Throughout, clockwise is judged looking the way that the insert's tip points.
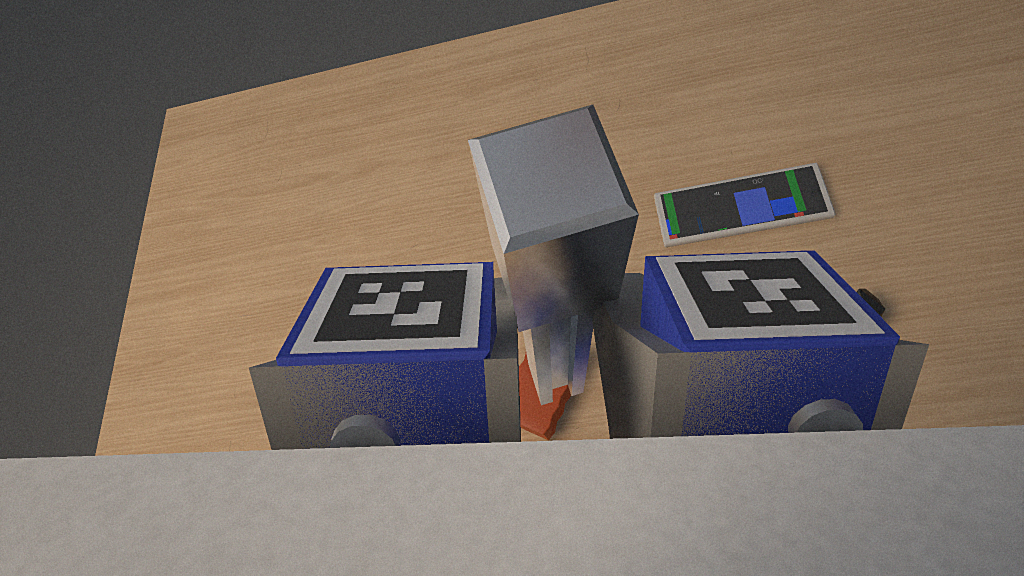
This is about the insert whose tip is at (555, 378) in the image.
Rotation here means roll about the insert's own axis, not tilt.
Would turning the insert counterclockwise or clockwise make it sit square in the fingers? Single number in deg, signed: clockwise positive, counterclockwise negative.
14.4
